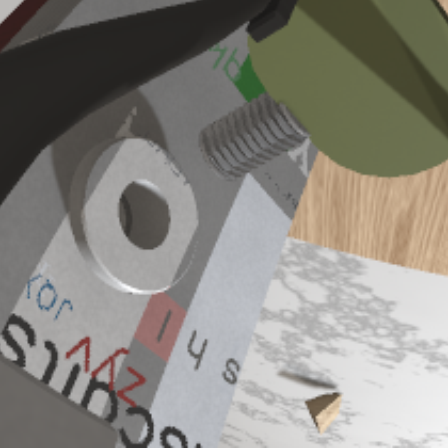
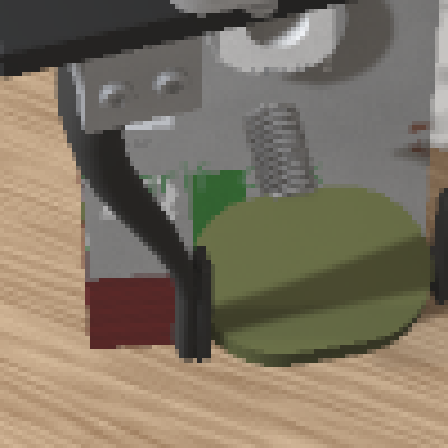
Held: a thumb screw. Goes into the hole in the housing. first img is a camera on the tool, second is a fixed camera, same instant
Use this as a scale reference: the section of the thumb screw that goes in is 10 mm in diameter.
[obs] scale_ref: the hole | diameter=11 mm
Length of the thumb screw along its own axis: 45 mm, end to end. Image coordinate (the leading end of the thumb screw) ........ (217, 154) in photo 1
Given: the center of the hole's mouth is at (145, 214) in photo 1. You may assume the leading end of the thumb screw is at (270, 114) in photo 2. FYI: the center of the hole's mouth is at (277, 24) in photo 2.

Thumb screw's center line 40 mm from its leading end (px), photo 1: (422, 35)
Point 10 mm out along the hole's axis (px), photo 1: (187, 213)
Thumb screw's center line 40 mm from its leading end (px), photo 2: (323, 328)
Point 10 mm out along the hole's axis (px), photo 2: (284, 63)
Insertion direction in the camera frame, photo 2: [-0.04, -0.62, 0.78]
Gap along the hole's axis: 7.5 mm
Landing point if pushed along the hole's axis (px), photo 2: (265, 85)
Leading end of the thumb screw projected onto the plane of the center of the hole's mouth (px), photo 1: (186, 158)

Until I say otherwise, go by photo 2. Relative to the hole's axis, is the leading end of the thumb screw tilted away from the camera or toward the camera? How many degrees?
Toward, 21.1°

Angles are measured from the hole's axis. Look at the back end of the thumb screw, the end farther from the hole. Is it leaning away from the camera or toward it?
Away

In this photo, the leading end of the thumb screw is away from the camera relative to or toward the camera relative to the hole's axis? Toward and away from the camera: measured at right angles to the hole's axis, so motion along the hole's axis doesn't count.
Away

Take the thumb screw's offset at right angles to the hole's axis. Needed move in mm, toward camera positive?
13.6 mm

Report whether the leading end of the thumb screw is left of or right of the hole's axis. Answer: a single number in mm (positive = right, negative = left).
-3.8
